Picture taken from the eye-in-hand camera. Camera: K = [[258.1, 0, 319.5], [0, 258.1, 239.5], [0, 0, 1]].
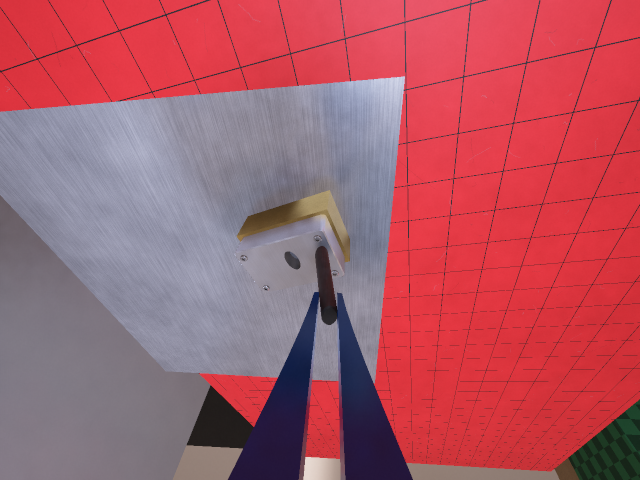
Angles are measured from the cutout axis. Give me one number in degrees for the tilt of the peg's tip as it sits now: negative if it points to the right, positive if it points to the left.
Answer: +10°

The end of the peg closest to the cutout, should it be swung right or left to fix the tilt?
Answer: It should be swung right.

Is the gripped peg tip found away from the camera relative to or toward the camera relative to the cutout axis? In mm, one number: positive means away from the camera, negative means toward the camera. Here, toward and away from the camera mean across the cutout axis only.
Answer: -11

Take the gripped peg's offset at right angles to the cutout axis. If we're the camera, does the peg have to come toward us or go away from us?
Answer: away from us

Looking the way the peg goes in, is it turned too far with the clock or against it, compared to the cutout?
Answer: With it

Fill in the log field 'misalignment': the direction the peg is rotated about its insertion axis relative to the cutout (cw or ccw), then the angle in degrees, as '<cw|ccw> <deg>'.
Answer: cw 22

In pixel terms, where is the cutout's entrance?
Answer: [292, 260]

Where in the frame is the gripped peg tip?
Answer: [321, 254]

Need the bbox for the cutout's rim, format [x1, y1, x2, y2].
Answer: [284, 251, 300, 269]

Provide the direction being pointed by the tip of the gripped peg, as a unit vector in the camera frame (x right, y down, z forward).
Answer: [-0.09, -0.64, 0.77]

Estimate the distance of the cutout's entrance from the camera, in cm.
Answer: 16.6 cm

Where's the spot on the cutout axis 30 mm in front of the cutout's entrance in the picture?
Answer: [282, 297]

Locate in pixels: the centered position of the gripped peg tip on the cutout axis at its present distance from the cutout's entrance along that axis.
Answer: [292, 262]

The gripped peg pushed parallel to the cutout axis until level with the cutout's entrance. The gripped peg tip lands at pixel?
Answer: [321, 252]
